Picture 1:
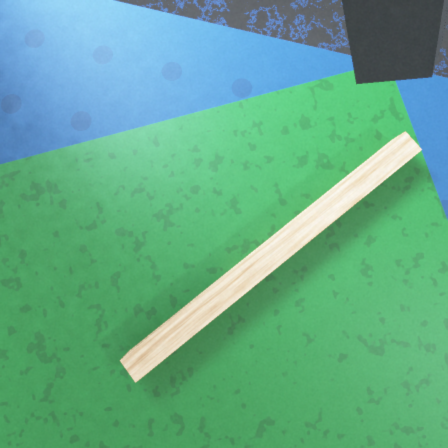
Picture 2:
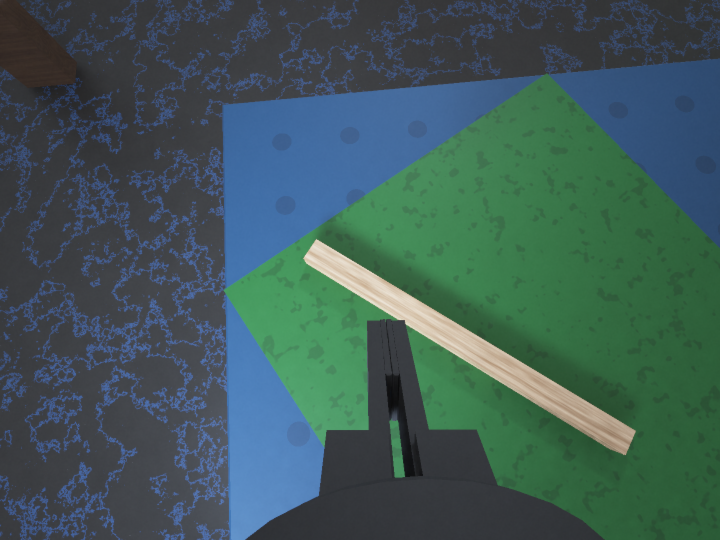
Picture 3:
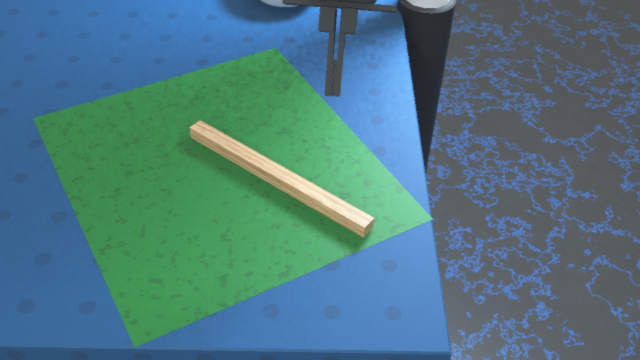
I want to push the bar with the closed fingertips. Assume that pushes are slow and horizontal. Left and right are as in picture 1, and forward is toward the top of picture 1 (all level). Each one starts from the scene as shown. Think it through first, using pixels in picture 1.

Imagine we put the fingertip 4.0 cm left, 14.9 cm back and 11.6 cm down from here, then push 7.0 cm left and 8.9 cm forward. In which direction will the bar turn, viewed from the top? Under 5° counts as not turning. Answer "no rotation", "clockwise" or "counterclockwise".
Center of mass: (275, 250)
Path: (244, 382) to (148, 253)
Looking along the push, its line passes 7.5 cm left of the center of mass.
Pushing on the left turns it clockwise.
Answer: clockwise

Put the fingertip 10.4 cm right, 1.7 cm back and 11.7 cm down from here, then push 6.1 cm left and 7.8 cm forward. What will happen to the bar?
Center of mass: (275, 250)
Path: (434, 196) to (347, 99)
Looking along the push, its line passes 12.0 cm right of the center of mass.
Pushing on the right turns it counterclockwise.
Answer: It slides, and turns counterclockwise by about 25° (seen from above).

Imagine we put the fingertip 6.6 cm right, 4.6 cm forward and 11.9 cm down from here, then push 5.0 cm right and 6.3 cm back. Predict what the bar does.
Center of mass: (275, 250)
Path: (376, 117) to (446, 196)
Looking along the push, its line passes 12.9 cm left of the center of mass.
Pushing on the left turns it clockwise.
Answer: It slides, and turns clockwise by about 20° (seen from above).

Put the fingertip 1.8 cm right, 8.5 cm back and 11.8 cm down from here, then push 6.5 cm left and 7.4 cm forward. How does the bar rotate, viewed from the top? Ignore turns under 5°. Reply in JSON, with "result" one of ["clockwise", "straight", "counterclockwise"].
Center of mass: (275, 250)
Path: (322, 287) to (233, 188)
Looking along the push, its line passes 0.8 cm right of the center of mass.
Pushing on the right turns it counterclockwise.
Answer: {"result": "counterclockwise"}

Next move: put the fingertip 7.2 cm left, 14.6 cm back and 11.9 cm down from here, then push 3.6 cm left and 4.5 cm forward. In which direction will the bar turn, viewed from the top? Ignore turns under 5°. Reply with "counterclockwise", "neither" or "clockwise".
Center of mass: (275, 250)
Path: (199, 374) to (151, 309)
Looking along the push, its line passes 9.7 cm left of the center of mass.
Pushing on the left turns it clockwise.
Answer: clockwise
